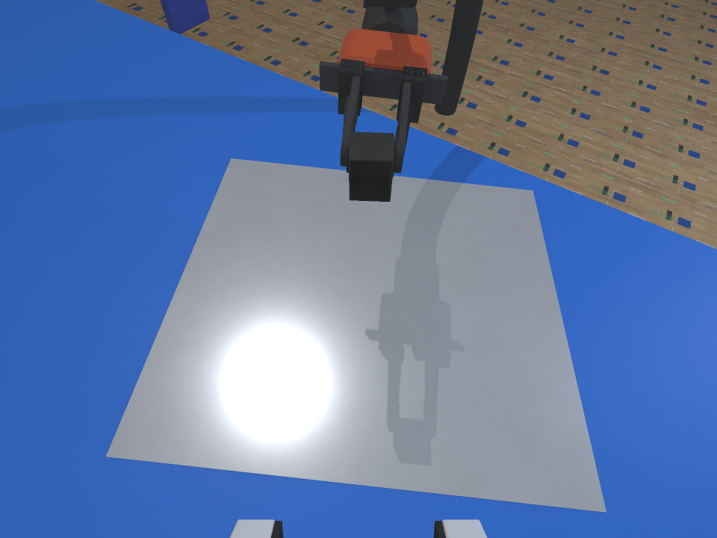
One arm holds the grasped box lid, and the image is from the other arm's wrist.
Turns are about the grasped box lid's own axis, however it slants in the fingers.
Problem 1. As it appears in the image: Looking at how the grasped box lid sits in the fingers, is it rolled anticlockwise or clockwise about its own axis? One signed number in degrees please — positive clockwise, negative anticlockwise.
-3

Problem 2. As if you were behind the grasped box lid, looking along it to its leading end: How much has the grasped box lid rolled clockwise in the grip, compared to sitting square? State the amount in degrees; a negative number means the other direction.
3
